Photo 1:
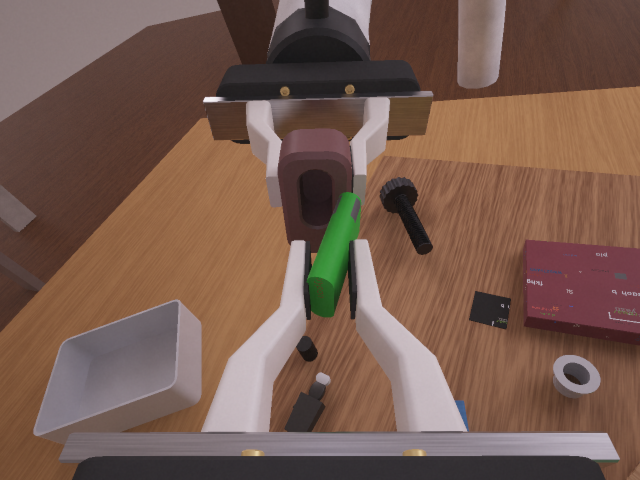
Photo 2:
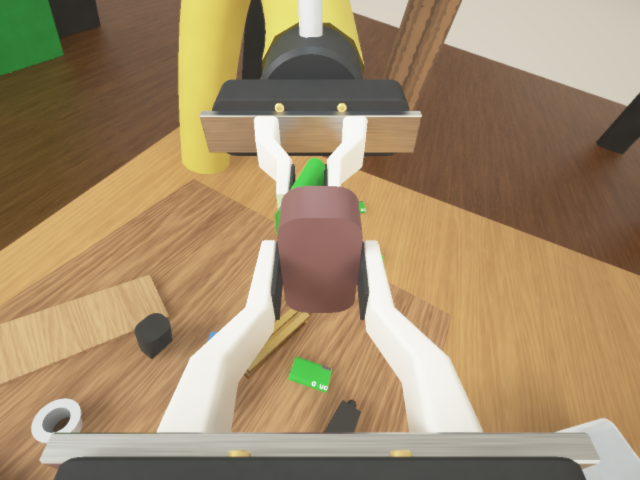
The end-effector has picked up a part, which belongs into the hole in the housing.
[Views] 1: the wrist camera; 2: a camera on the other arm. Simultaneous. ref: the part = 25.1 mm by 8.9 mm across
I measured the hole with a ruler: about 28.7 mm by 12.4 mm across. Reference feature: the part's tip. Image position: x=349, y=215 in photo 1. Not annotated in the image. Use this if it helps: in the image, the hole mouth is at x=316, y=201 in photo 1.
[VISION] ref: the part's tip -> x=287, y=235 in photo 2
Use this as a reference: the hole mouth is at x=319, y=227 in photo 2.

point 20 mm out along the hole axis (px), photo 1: x=315, y=238
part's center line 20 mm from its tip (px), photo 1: x=336, y=253
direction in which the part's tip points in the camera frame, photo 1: [0.29, -0.74, 0.61]
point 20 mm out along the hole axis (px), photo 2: x=319, y=194
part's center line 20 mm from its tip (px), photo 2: x=302, y=205
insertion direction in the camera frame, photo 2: [0.00, 0.73, -0.69]
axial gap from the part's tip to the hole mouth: 1.9 mm
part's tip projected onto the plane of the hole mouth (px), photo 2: x=286, y=238
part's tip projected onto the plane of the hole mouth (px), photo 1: x=349, y=212
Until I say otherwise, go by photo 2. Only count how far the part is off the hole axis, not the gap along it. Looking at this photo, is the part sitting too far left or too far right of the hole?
It's sitting too far left.
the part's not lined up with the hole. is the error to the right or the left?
to the left
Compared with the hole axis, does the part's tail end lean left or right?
right
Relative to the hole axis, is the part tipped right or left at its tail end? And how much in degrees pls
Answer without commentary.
right, 16.7 deg
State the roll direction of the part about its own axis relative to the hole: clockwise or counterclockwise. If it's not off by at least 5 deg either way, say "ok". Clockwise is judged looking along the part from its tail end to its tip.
ok
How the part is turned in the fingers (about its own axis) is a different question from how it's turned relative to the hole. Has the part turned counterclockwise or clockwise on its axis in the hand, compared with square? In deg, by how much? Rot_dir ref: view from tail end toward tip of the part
counterclockwise, 0.5 deg
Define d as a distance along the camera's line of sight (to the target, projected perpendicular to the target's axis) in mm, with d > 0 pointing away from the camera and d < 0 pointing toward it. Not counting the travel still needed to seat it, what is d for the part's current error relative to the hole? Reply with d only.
7.1
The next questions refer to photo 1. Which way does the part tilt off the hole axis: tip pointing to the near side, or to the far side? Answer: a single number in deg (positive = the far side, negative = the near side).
-2.8
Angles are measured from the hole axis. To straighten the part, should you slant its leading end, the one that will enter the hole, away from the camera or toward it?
away
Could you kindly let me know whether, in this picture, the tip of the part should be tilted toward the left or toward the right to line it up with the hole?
The tip should be tilted toward the left.
